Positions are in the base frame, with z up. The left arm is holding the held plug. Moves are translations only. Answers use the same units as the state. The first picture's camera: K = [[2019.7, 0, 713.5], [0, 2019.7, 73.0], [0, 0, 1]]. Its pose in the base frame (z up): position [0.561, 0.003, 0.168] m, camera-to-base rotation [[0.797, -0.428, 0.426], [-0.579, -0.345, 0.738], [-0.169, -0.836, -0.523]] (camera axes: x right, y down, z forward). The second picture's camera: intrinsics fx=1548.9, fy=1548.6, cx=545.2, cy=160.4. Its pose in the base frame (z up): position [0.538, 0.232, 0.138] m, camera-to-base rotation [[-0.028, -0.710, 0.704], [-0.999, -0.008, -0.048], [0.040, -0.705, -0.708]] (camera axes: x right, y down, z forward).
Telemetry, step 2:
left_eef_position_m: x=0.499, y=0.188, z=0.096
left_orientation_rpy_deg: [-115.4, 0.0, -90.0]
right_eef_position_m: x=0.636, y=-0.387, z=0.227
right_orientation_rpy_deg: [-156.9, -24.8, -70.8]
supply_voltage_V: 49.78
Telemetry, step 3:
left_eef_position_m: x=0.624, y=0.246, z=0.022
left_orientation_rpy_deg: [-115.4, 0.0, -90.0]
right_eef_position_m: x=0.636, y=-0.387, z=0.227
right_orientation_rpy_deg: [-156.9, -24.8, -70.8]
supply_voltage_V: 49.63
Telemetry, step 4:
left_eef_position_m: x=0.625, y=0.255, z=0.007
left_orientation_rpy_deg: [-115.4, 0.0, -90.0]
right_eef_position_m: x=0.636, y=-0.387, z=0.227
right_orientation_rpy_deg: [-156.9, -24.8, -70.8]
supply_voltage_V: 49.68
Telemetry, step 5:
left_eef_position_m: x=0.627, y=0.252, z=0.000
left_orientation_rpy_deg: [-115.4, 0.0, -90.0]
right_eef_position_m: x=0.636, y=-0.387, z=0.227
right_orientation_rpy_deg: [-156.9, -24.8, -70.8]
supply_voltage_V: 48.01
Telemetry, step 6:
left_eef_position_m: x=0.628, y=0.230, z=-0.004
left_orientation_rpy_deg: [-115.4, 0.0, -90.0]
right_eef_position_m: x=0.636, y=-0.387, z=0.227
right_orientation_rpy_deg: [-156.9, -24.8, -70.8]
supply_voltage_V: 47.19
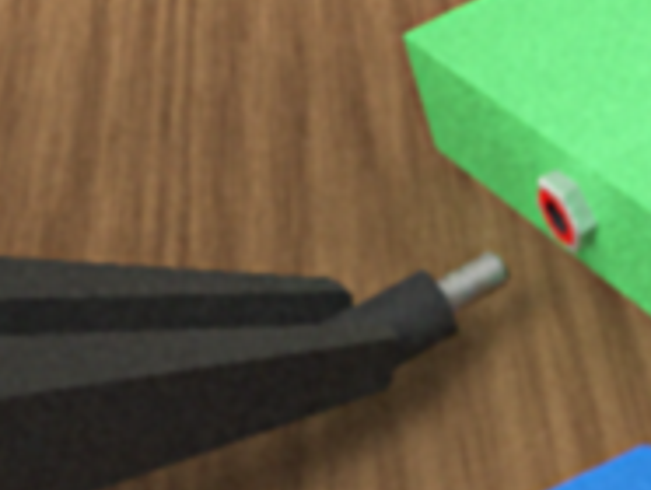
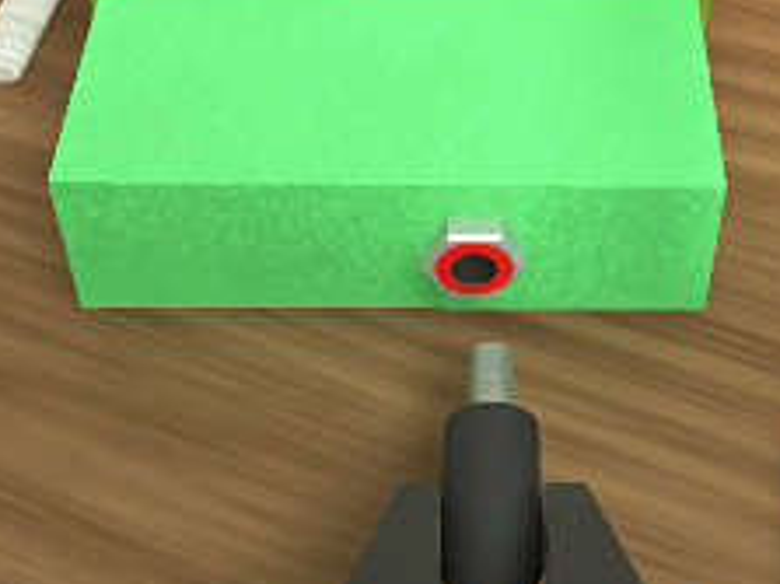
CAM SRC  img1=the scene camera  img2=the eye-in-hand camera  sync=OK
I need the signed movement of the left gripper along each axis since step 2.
x=0.129, y=0.042, z=-0.100
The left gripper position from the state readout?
x=0.628, y=0.230, z=-0.004
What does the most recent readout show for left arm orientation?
[-115.4, 0.0, -90.0]
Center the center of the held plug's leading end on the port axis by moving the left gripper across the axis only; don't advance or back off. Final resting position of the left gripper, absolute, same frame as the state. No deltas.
x=0.628, y=0.232, z=-0.002
